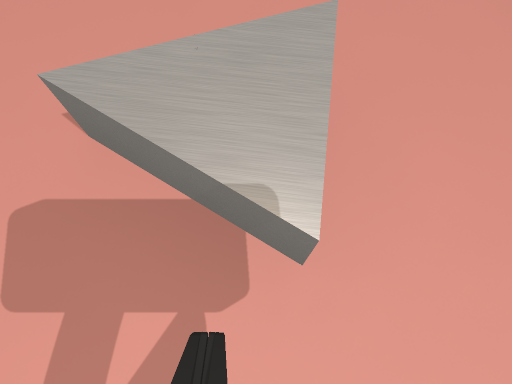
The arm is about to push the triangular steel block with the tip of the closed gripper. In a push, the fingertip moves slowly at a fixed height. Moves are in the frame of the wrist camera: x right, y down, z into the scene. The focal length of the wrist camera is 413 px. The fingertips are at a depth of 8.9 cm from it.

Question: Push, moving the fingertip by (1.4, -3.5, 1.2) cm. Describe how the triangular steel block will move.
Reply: It slides, and turns counterclockwise by about 15° (seen from above).

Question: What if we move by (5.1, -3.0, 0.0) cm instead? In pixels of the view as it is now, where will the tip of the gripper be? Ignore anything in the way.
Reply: (447, 196)

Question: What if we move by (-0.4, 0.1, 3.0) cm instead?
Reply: (208, 302)
